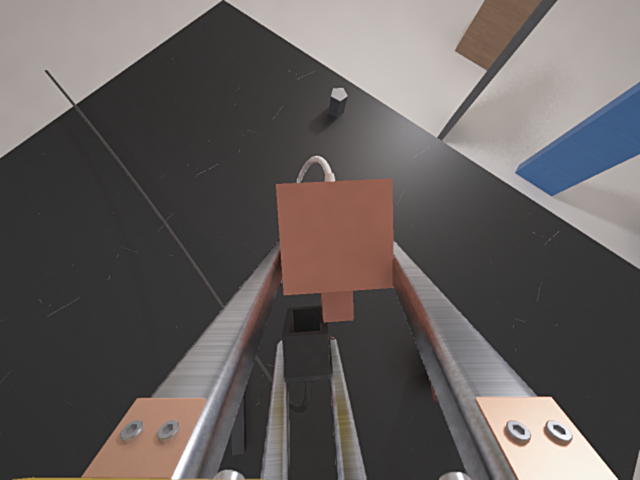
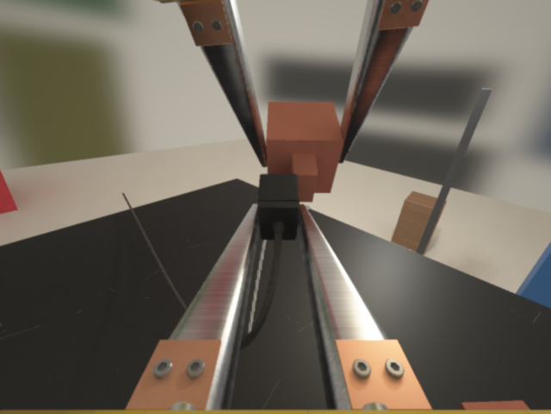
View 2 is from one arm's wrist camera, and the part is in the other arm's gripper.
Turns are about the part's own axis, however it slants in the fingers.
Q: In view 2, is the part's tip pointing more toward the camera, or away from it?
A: toward
